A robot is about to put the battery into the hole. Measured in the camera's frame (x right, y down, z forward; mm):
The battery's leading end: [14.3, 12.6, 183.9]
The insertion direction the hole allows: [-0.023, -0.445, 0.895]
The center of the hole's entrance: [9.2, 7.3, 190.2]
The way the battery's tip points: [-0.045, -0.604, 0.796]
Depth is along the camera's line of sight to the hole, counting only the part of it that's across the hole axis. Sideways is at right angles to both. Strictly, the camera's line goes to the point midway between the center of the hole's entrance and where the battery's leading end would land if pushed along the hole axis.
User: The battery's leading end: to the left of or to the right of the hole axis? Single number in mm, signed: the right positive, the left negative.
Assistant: 4.5

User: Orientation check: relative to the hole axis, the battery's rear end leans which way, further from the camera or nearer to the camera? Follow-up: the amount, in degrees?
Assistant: Further, 11°

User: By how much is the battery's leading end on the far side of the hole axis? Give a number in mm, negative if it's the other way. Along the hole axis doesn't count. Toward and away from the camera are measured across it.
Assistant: 2.7
